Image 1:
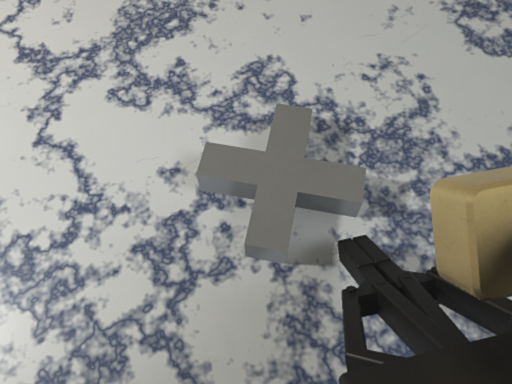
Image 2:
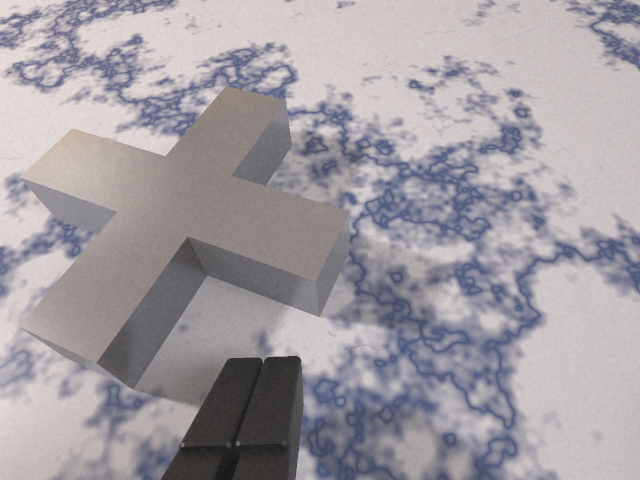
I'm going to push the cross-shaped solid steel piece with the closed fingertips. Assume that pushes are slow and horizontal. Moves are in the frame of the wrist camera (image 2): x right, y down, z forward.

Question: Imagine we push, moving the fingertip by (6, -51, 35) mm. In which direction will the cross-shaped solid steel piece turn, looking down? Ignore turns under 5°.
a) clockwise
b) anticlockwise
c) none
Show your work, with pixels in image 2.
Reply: The push goes from (265, 383) to (296, 195).
In image 2, it goes mostly up.
The center of mass is at (186, 215). Projected to the push's height, it's at (182, 207).
The push's line passes right of the center of mass.
Pushing up, right of the center of mass, turns it counterclockwise.
Answer: b

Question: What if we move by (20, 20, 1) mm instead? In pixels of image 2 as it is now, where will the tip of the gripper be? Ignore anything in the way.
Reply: (344, 461)

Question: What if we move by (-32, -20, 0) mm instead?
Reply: (138, 302)
